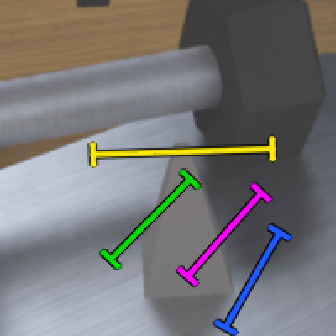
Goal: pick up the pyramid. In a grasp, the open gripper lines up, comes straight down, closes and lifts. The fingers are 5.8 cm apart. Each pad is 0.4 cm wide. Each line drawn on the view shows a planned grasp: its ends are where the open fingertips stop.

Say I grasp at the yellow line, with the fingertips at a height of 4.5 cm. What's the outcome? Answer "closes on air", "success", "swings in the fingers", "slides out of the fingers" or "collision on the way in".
success
